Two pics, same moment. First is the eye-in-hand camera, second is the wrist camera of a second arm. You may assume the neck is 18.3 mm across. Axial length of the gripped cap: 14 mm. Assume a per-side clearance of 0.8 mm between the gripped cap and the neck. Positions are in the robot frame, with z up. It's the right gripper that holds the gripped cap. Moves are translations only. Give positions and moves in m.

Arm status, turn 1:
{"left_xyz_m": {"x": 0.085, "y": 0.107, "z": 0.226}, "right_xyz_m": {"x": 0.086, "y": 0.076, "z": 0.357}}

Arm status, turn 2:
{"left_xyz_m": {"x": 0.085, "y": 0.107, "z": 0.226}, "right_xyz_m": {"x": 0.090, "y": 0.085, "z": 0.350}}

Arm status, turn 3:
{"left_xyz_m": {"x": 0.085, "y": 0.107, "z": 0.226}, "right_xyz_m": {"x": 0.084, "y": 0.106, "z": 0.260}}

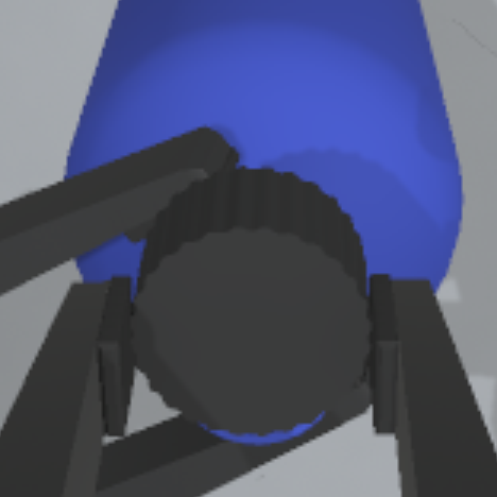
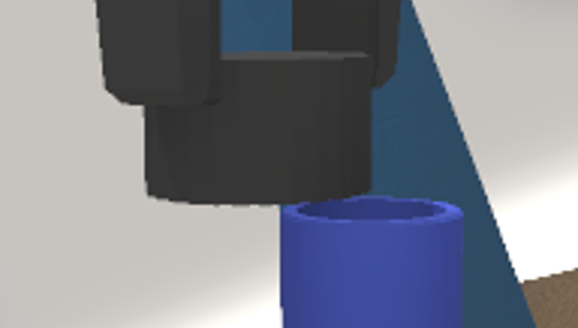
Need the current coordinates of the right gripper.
{"x": 0.084, "y": 0.106, "z": 0.260}
